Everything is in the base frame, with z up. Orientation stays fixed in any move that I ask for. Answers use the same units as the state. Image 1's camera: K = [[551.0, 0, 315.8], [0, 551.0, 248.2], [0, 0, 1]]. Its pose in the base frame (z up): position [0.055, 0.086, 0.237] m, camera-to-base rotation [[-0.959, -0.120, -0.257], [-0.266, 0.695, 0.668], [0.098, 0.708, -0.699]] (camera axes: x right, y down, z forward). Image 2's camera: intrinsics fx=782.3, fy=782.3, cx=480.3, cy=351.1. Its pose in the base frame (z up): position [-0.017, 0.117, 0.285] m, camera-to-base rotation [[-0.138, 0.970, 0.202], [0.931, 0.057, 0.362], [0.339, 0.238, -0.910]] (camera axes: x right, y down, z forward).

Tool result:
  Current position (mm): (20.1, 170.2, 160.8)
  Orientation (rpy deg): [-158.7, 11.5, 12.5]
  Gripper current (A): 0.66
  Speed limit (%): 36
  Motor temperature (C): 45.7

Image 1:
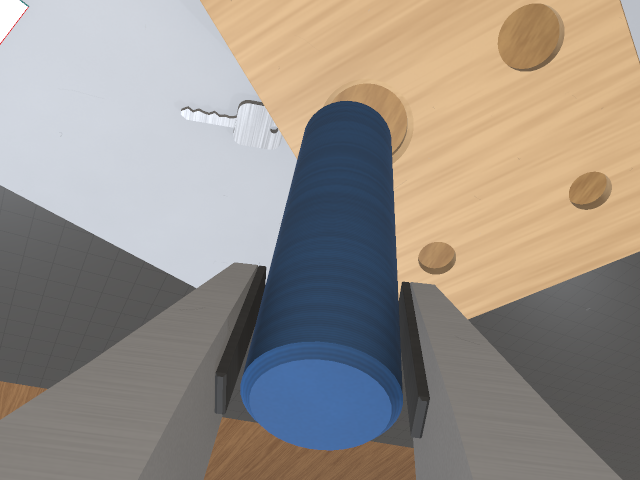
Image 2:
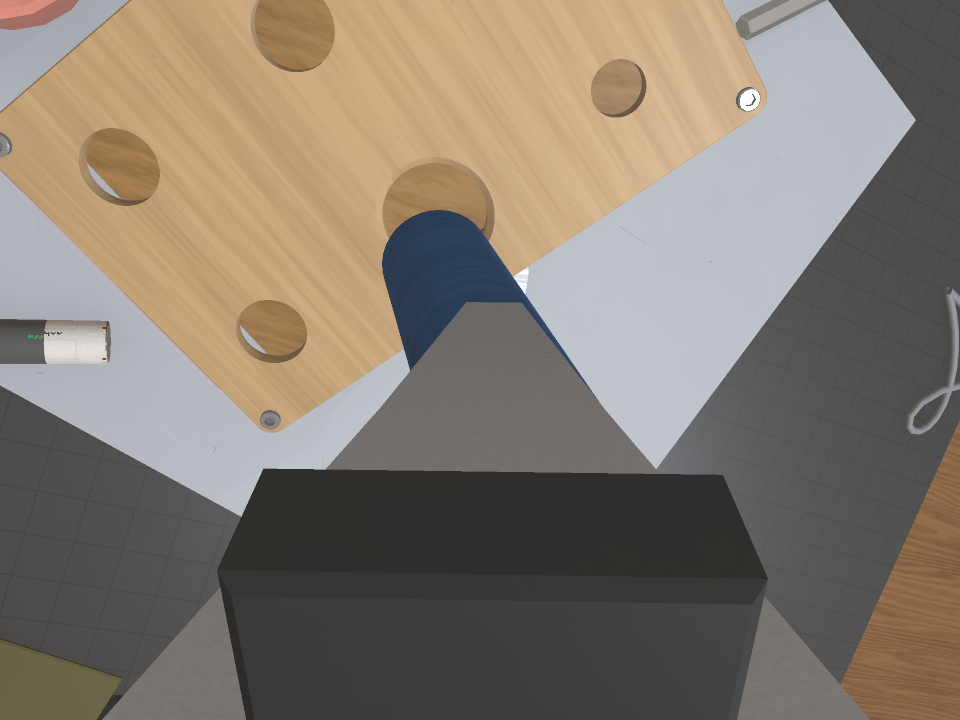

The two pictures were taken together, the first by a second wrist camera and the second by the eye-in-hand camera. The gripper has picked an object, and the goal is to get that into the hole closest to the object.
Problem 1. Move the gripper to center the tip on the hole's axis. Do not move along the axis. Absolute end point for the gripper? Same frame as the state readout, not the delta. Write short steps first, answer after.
Now at (20.1, 170.2, 160.8)
Move by (-5.9, -1.2, 1.2)
x: 20.1 - 5.9 = 14.2
y: 170.2 - 1.2 = 169.0
z: 160.8 + 1.2 = 162.0
So: (14.2, 169.0, 162.0)

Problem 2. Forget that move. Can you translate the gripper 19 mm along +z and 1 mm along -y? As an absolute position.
(20.1, 169.2, 179.8)
